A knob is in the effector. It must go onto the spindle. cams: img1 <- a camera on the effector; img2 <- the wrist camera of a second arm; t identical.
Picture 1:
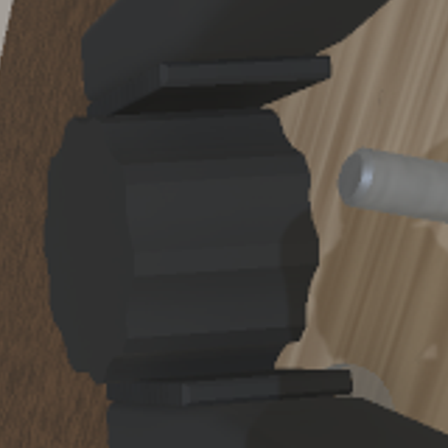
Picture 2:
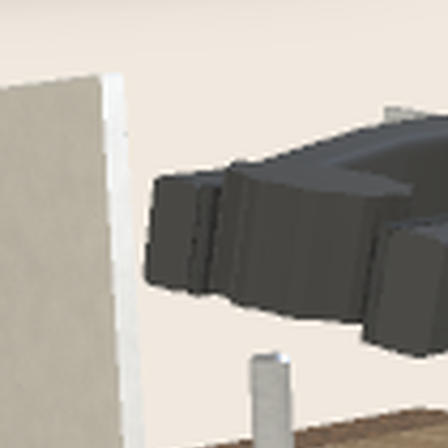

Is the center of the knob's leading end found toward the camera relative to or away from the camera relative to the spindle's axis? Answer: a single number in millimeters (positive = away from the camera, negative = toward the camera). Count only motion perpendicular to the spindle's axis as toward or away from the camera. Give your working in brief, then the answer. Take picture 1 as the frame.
Picture 1: leading end at x=251, y=239, spindle at x=350, y=176
Picture 2: leading end at x=303, y=299, spindle at x=269, y=354
Let g be the gap along the axis, d the offset away from picture 1's camera, and s the offset downward in picture 1
s ≈ 7.6 mm
In picture 1 it looks 7.3 mm out along the axis: 0.88 g + 0.47 d - 0.01 s = 7.3
In picture 2 it looks 5.0 mm across the axis (right is positive): -0.7 d + 0.71 s = 5.0
Solving: g = 8.1 mm, d = 0.6 mm
=> 0.6
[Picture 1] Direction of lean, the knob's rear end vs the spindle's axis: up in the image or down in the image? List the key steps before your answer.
Leading end at x=251, y=239
10 mm back along its center line: x=152, y=245
If it were straight, that would be at x=153, y=222
The difference has a component of 22.8 px down in the image
At about 10.46 px/mm, that's 22.8 / 10.46 = 2.2 mm
Its rear end leans asin(2.2 / 10) = 13° that way, so its leading end points up in the image
=> Down
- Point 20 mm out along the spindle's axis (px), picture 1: x=154, y=141
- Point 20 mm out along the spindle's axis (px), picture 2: x=262, y=212
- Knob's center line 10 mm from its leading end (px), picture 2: x=313, y=227
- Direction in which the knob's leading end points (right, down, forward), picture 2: [-0.12, 0.96, 0.26]
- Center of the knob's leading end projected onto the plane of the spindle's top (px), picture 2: x=305, y=358
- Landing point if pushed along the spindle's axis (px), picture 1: x=328, y=252
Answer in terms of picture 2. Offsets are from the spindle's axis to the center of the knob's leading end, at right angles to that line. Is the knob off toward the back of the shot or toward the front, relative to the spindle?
Toward the front
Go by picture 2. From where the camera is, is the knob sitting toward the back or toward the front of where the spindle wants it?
front
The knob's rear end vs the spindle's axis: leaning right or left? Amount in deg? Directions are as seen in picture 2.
11° right
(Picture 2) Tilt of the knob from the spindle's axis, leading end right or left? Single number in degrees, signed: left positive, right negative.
11
